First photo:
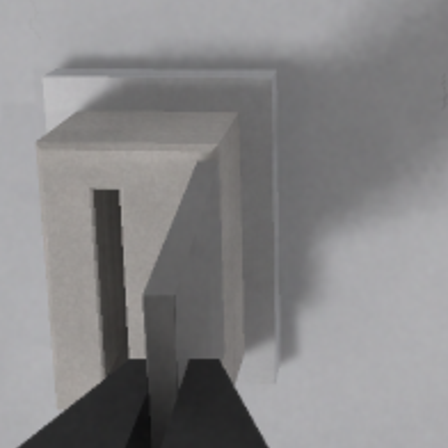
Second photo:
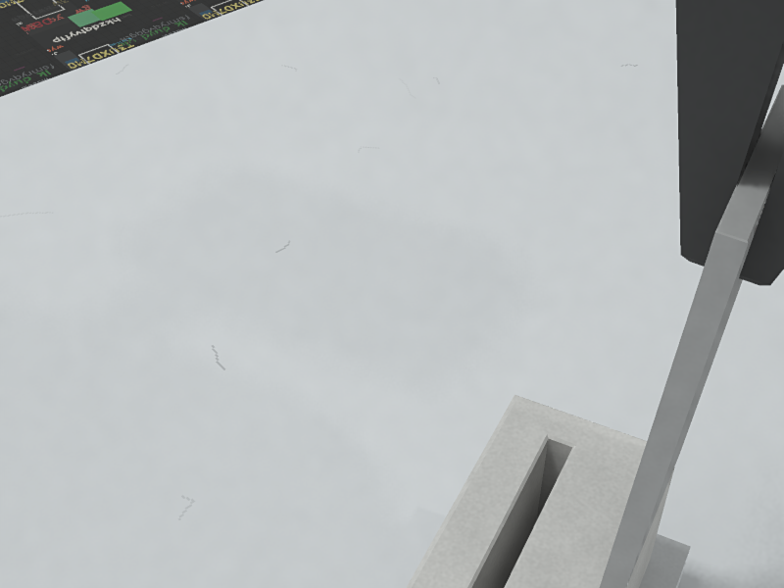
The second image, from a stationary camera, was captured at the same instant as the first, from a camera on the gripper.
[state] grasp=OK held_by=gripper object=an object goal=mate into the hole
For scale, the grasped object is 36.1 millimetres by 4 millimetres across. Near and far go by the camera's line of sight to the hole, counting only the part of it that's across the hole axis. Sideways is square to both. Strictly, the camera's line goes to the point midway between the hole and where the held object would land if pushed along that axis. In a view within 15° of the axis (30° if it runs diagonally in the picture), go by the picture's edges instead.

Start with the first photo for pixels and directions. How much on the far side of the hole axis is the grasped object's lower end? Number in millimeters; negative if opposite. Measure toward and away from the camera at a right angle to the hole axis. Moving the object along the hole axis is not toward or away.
-15.3
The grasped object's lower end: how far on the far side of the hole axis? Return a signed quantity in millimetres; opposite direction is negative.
-15.3
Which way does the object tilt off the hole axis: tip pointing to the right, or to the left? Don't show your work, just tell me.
Left
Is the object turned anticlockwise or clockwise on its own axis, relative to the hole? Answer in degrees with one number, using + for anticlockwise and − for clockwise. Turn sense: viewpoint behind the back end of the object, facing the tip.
0
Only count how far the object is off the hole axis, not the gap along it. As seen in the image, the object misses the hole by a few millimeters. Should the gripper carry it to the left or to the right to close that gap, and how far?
To the left, 13.1 mm
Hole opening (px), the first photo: (111, 287)
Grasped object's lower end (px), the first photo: (211, 258)
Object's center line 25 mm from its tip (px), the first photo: (200, 300)
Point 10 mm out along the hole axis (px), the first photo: (100, 303)
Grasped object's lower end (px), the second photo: (640, 520)
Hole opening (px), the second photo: (525, 512)
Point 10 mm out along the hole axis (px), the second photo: (530, 476)
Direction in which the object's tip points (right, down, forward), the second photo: [-0.05, 0.72, 0.69]
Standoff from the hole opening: 1.4 mm
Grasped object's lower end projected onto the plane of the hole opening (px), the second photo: (639, 525)
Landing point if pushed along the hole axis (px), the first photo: (212, 256)
